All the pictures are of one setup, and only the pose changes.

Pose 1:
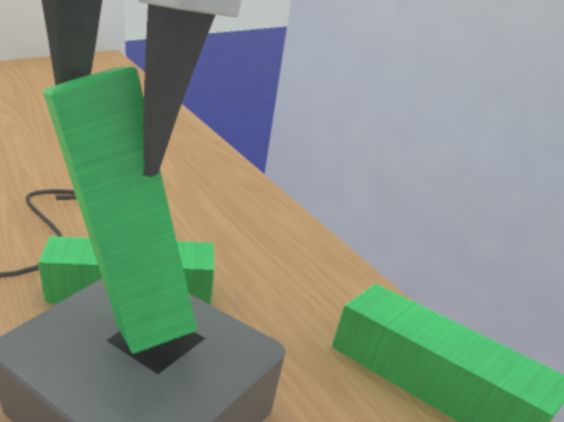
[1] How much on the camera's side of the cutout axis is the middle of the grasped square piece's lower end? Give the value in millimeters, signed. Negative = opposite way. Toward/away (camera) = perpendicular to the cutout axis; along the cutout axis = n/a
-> 0.0
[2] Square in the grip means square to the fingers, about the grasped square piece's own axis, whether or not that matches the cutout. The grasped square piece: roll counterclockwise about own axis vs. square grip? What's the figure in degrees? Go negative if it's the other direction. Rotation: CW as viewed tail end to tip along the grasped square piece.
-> -29
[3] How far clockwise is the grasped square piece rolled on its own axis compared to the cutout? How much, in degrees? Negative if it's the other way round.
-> 30
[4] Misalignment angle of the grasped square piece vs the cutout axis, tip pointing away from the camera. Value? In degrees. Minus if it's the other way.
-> -11
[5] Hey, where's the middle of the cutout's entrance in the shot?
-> (155, 339)
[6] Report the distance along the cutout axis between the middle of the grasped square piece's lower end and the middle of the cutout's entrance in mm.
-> 6.6 mm

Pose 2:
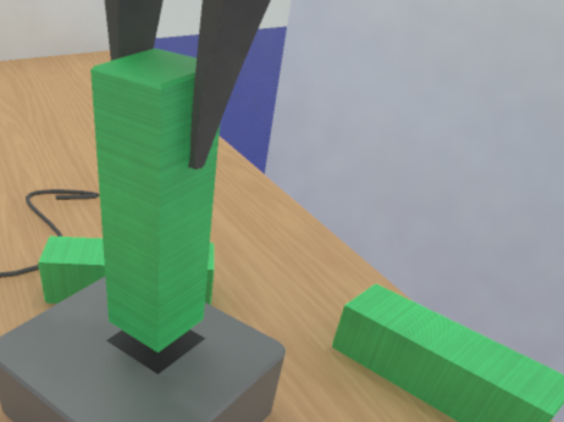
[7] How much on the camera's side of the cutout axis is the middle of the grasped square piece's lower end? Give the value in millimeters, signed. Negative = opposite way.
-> 0.0
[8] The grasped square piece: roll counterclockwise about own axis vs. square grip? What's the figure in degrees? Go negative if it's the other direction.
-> 0
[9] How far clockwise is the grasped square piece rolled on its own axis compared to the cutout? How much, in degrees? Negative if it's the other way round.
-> 0
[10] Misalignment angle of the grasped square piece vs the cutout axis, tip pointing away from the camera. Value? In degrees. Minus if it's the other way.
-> 0
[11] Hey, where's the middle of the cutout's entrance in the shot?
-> (155, 339)
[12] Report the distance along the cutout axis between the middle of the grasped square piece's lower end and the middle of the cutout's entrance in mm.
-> 11.1 mm

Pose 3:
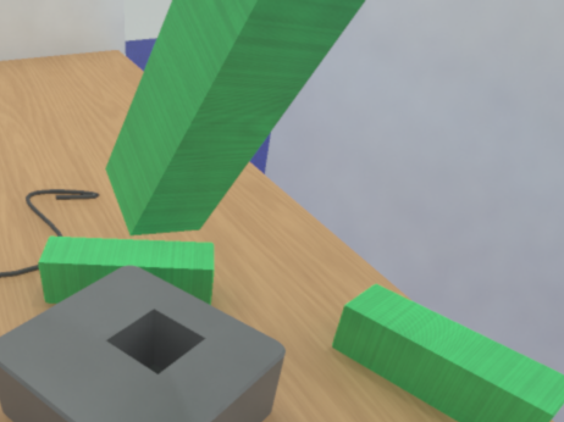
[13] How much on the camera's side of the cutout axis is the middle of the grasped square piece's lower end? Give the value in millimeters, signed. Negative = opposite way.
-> -4.3
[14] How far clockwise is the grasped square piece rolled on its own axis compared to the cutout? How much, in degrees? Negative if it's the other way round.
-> 23
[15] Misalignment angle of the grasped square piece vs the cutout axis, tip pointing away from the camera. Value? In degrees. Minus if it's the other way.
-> 22
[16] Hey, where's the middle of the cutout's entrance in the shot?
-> (155, 339)
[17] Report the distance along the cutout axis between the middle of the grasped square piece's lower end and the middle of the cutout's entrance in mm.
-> 72.1 mm

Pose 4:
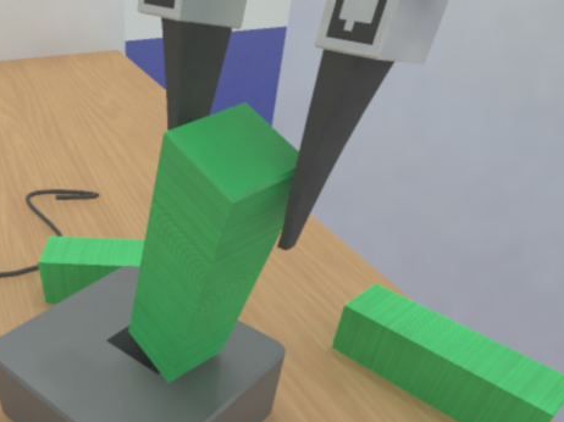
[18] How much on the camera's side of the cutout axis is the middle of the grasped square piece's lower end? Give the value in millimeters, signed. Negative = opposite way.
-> 8.7
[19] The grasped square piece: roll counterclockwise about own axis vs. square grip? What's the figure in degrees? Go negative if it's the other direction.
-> -11
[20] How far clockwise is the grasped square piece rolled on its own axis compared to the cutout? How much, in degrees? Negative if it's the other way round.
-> 10
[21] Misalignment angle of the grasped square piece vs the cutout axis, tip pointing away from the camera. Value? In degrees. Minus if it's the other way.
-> 17
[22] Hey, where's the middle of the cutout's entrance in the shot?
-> (155, 339)
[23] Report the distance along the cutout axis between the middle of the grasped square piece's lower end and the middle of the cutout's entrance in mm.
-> 6.0 mm

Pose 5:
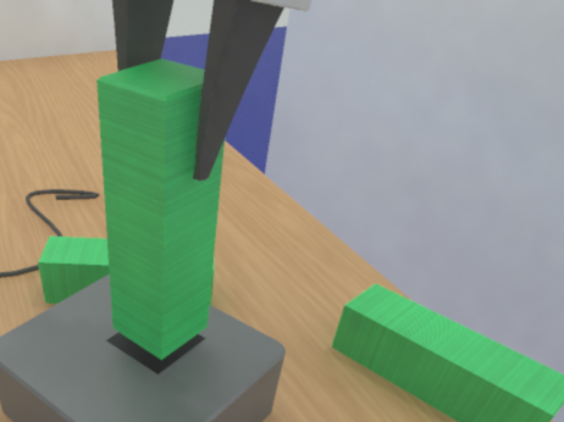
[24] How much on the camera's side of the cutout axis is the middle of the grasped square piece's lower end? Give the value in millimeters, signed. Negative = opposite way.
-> 1.6
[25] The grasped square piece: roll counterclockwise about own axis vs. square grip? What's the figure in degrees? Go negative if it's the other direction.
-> 0
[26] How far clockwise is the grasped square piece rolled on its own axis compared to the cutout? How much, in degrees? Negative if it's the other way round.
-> 1
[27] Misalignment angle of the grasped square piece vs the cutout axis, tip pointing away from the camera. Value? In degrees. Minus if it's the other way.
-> 0
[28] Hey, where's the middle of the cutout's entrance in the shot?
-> (155, 339)
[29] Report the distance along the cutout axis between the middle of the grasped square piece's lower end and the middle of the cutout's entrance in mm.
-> 8.0 mm

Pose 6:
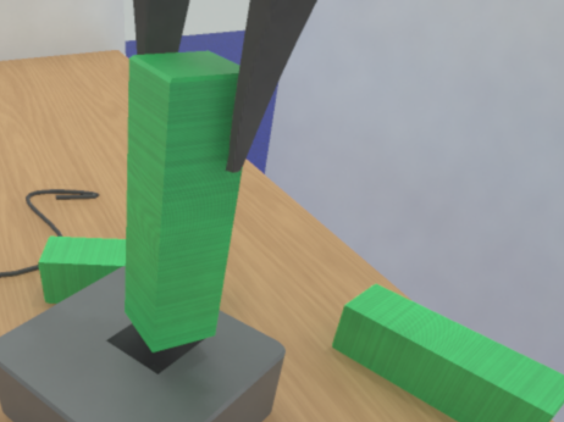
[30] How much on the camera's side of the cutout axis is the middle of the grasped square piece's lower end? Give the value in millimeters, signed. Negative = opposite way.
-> 2.9
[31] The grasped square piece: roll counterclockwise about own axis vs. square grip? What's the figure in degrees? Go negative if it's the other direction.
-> -22
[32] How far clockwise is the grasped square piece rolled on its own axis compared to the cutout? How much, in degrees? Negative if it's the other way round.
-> 22
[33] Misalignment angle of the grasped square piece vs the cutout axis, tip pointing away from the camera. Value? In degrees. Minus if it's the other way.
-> -2
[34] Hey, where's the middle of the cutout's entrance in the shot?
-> (155, 339)
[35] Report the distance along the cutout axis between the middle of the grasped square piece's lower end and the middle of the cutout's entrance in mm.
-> 11.5 mm

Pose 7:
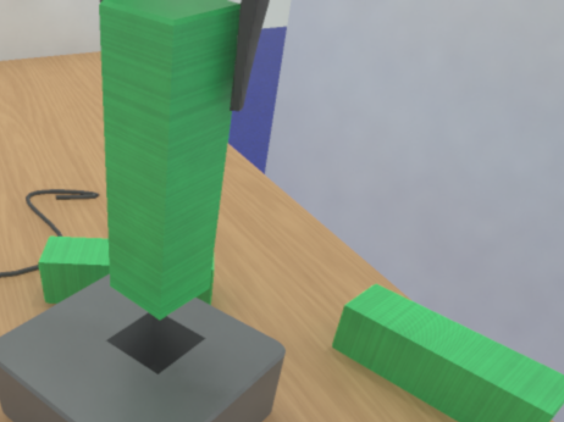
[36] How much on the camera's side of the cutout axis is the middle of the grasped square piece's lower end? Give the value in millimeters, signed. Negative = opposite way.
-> -1.7
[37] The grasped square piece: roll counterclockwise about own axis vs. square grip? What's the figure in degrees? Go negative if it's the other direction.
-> -24
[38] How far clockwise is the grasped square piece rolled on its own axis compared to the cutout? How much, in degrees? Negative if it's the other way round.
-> 2
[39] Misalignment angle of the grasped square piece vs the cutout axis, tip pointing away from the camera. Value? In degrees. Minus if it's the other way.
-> 2
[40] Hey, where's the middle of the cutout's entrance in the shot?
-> (155, 339)
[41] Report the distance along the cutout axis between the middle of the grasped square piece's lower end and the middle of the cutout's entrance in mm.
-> 29.5 mm

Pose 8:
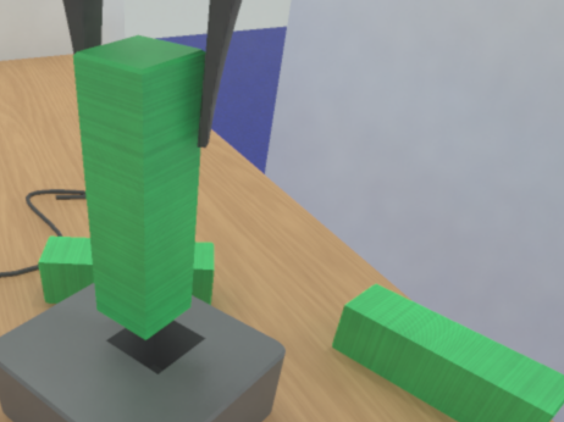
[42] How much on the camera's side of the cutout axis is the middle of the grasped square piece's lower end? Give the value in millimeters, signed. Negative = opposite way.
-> -5.1
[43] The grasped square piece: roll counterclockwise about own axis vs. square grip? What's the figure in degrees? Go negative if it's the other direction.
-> -28
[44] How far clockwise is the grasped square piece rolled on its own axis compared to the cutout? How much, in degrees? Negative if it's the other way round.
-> -1
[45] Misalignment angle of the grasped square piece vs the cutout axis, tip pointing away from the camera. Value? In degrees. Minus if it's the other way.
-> 1
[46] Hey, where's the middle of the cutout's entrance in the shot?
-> (155, 339)
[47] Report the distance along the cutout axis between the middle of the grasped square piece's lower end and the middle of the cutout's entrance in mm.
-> 14.4 mm
